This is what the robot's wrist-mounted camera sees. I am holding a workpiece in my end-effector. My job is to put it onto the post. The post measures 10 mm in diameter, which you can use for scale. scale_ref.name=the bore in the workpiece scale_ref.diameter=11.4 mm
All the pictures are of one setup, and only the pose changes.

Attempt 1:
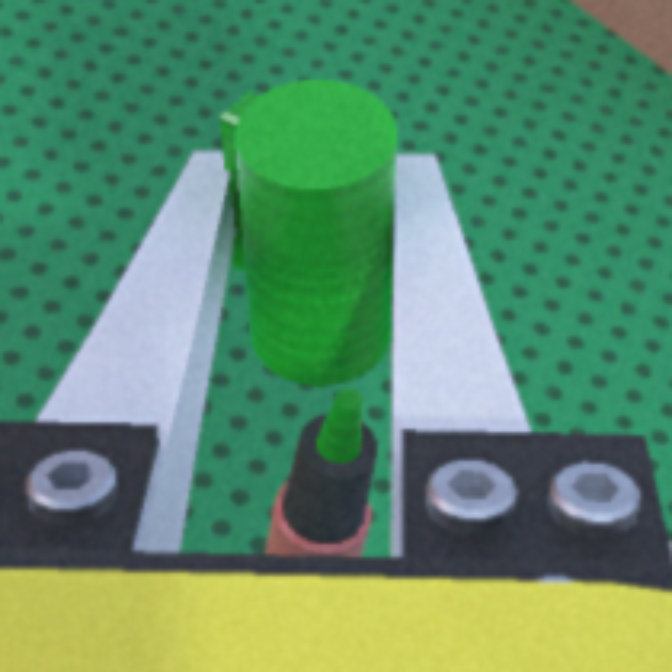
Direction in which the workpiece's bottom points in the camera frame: [0.00, 0.69, 0.73]

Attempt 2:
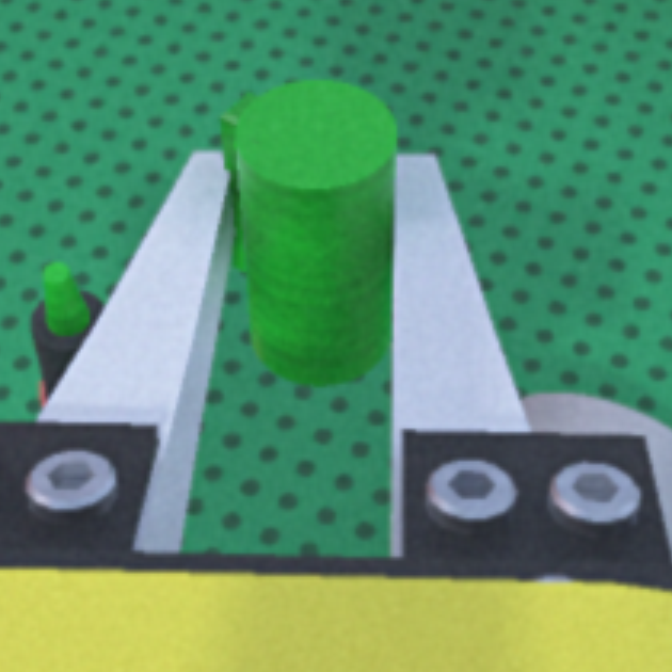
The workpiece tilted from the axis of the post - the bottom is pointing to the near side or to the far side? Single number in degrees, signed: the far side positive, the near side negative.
-3
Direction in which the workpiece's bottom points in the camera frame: [0.00, 0.69, 0.73]

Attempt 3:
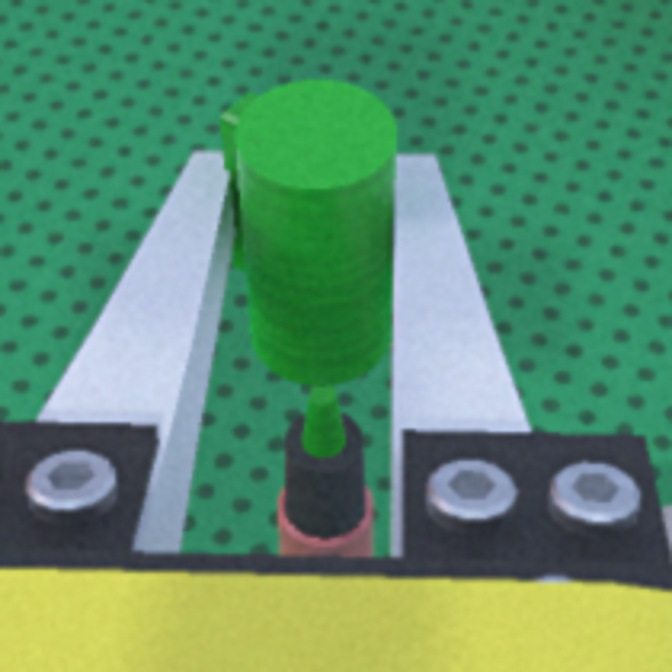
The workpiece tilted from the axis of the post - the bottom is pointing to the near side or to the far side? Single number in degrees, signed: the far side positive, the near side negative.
0
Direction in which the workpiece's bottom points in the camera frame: [0.00, 0.69, 0.73]

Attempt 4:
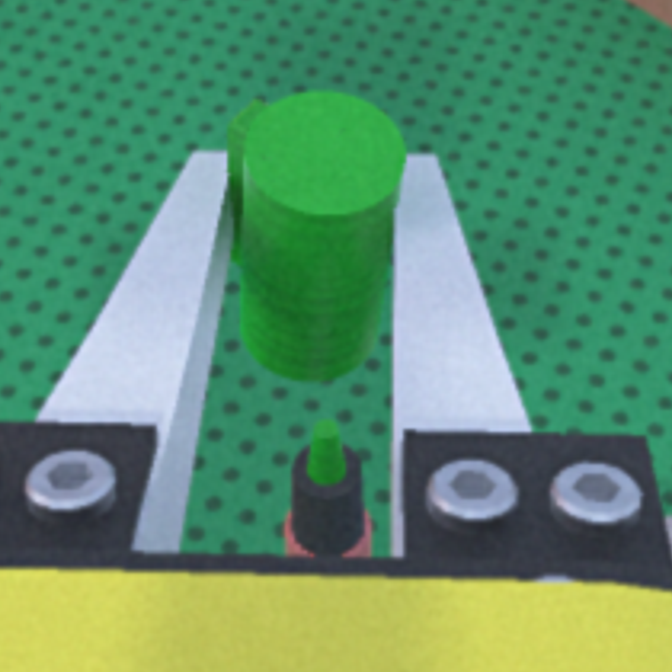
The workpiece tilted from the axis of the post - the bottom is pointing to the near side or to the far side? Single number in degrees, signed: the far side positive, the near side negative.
7
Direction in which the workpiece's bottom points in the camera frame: [-0.07, 0.60, 0.80]

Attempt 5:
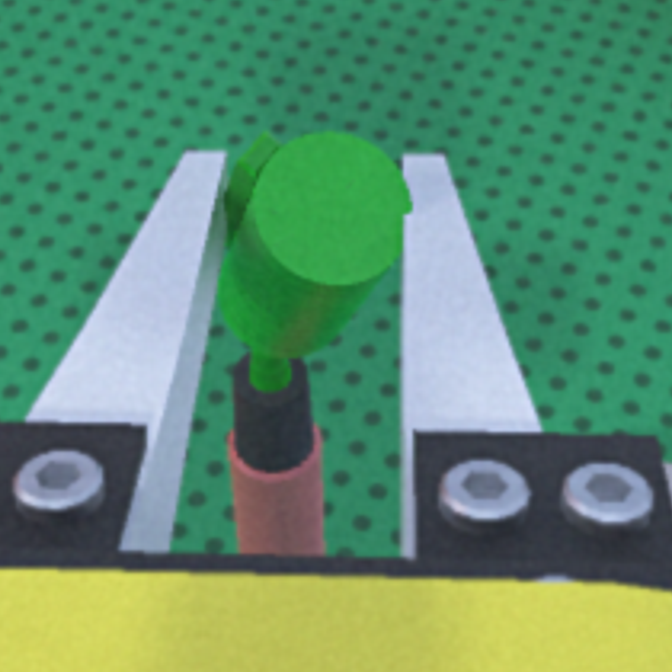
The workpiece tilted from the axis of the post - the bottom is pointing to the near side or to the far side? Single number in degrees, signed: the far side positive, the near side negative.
26
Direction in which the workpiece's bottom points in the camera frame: [-0.20, 0.30, 0.93]
